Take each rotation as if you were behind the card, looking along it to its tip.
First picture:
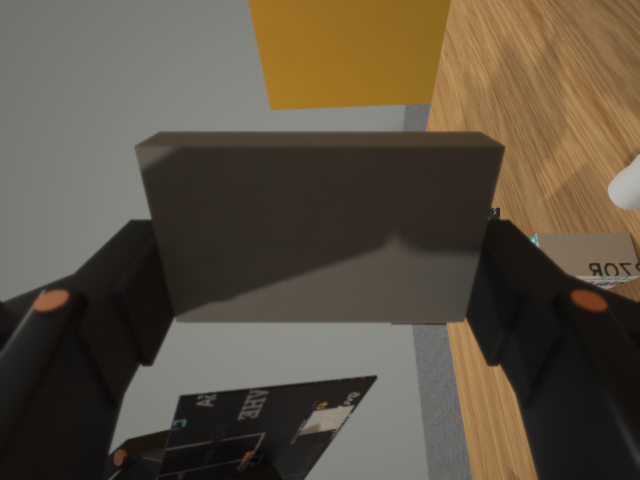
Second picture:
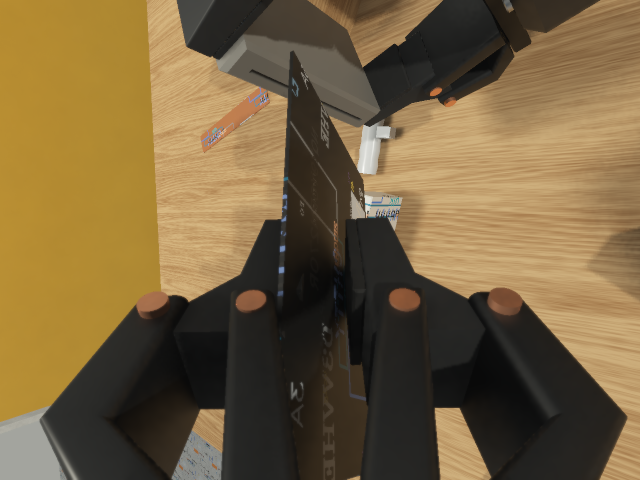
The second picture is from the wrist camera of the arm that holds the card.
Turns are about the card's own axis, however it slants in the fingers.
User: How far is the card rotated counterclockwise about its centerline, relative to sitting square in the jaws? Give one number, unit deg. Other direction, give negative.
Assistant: 22
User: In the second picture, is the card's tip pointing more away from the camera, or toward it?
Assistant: Away
